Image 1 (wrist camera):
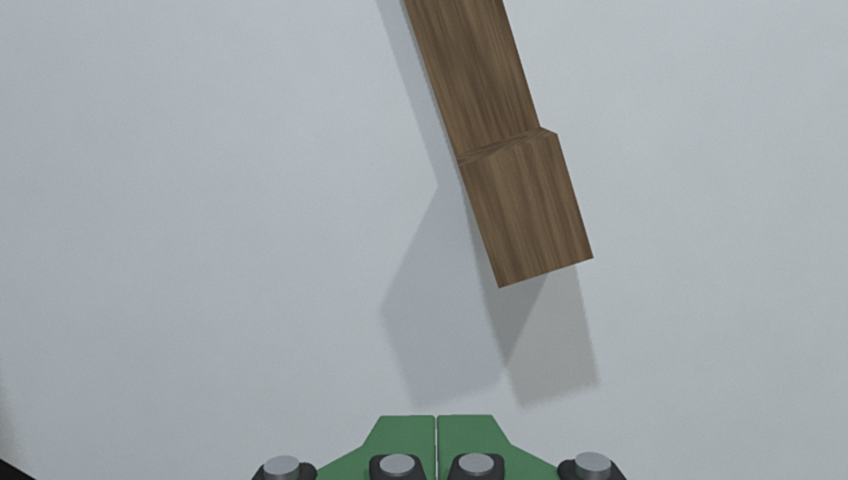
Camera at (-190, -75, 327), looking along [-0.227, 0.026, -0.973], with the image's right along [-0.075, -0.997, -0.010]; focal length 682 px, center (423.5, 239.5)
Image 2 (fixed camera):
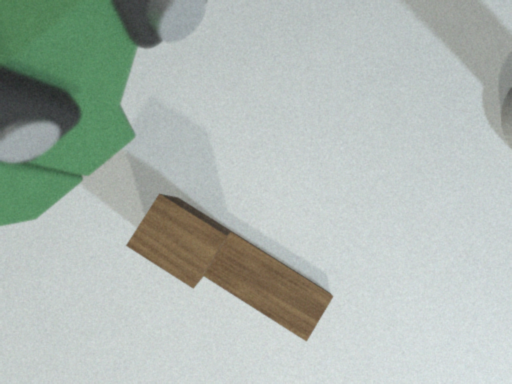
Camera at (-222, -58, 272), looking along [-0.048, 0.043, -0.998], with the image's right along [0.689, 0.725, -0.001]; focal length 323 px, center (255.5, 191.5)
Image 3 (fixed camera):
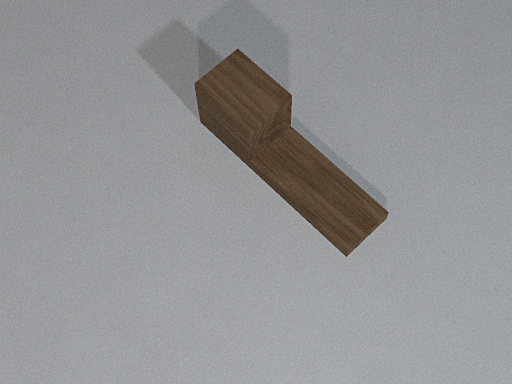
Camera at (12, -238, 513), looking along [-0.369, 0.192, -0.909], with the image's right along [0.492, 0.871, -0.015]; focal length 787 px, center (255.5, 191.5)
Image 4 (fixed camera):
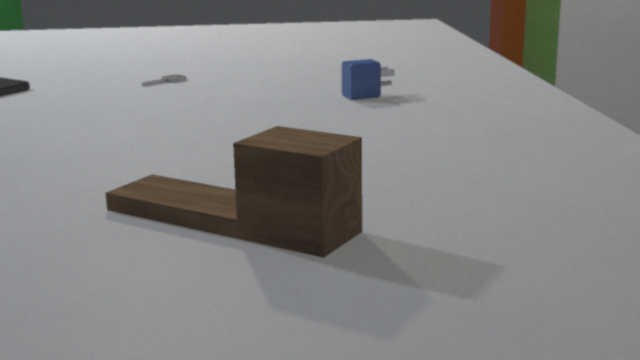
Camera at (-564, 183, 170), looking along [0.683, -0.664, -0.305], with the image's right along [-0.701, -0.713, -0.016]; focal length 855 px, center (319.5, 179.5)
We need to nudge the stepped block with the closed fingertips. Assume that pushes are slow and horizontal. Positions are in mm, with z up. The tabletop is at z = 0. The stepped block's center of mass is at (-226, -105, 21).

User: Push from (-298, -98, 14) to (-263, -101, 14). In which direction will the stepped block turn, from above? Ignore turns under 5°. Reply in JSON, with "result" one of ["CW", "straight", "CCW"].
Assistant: {"result": "straight"}
